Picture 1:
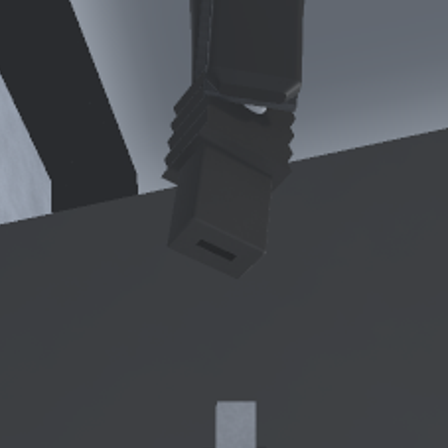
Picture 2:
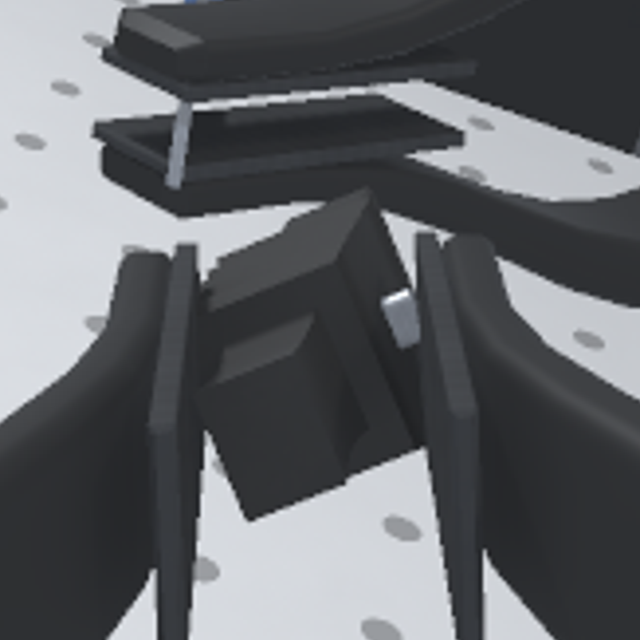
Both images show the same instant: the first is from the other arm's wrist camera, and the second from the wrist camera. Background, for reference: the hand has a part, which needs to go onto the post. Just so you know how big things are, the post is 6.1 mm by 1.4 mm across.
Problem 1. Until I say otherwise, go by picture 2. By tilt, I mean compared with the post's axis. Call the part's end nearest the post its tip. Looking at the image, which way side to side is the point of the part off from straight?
Right
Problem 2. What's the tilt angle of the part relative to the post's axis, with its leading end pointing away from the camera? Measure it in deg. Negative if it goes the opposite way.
5
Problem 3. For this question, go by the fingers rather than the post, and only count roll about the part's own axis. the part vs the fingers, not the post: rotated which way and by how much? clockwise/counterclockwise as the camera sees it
counterclockwise, 21°
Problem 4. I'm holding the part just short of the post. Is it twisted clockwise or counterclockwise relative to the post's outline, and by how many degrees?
Counterclockwise, 32 degrees.
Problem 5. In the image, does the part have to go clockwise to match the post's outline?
Yes.
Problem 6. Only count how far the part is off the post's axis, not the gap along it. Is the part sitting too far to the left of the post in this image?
No
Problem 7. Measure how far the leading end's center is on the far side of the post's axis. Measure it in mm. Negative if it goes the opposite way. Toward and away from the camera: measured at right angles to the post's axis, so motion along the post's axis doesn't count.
4.8
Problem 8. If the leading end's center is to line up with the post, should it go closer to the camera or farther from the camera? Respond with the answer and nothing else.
closer
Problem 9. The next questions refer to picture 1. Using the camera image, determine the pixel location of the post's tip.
(236, 403)
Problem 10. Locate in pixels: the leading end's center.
(216, 250)
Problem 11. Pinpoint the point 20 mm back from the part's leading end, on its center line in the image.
(227, 160)
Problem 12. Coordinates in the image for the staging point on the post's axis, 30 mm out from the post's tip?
(238, 244)
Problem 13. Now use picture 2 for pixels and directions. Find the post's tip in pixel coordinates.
(177, 156)
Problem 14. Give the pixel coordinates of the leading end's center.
(356, 271)
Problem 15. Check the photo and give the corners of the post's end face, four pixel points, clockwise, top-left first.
(175, 124), (189, 126), (180, 187), (166, 186)
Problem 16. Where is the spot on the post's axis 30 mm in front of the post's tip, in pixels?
(160, 258)
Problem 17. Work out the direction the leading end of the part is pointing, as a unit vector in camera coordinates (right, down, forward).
[0.10, -0.07, 0.99]
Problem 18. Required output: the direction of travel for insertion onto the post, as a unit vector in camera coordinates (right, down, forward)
[-0.05, -0.16, 0.99]
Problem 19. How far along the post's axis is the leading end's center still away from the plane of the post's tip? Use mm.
17.7 mm
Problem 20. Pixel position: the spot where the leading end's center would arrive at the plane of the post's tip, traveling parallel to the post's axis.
(352, 210)
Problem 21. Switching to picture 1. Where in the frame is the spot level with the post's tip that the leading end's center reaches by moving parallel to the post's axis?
(213, 352)
